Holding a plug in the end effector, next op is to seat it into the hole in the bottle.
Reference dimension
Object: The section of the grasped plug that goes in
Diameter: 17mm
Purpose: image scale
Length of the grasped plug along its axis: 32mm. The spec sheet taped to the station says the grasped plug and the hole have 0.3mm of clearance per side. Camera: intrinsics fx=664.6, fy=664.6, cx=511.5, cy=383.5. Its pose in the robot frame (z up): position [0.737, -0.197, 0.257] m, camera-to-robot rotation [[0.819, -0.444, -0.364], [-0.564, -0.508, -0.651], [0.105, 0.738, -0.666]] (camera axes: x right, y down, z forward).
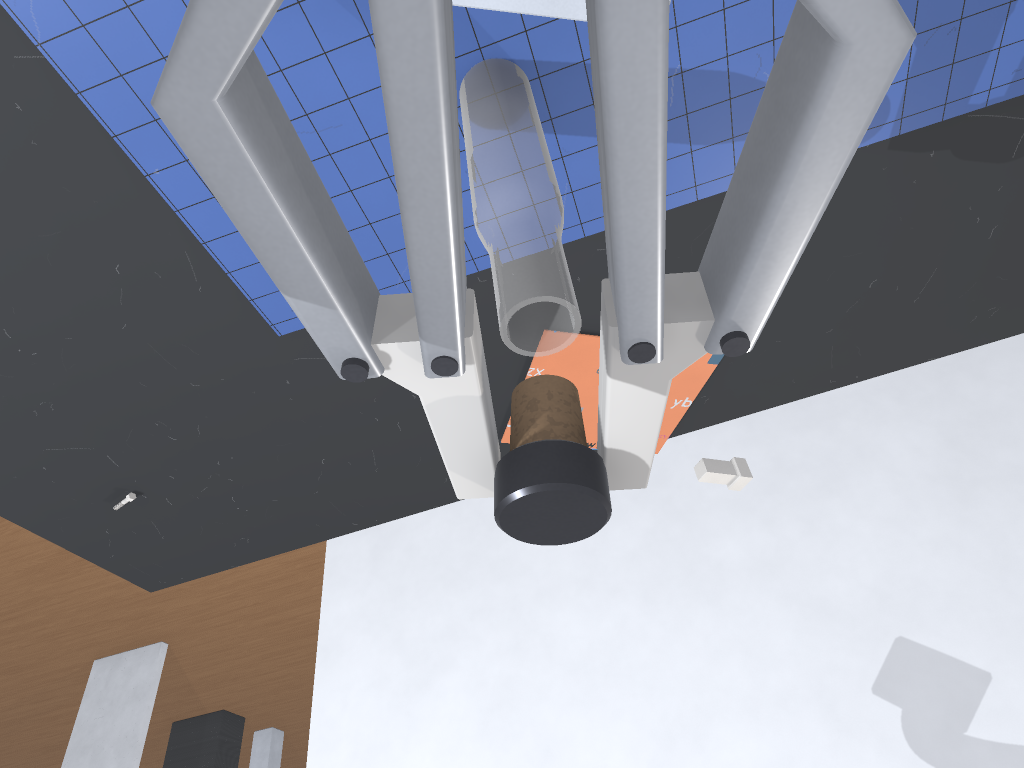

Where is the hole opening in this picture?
x=540, y=327

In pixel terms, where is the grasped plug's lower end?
x=545, y=397

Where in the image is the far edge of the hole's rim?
x=545, y=351

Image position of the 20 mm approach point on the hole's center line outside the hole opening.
x=552, y=385

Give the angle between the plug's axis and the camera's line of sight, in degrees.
50

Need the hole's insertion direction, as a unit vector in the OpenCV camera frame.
[-0.10, -0.74, 0.67]

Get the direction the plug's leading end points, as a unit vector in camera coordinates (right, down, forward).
[-0.02, -0.75, 0.66]

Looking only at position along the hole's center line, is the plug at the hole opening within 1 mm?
no

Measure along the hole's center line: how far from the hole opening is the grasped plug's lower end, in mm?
23.4 mm

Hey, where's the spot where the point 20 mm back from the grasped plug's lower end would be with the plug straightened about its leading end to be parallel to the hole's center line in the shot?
x=557, y=467

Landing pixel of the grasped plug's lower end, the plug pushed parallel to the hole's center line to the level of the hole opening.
x=532, y=328

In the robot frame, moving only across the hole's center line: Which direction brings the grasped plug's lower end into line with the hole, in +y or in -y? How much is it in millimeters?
1.1 mm -y

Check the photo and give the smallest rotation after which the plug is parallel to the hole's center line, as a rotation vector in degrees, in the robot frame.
[2, 4, 0]

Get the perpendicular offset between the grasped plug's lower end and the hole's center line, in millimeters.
2.2
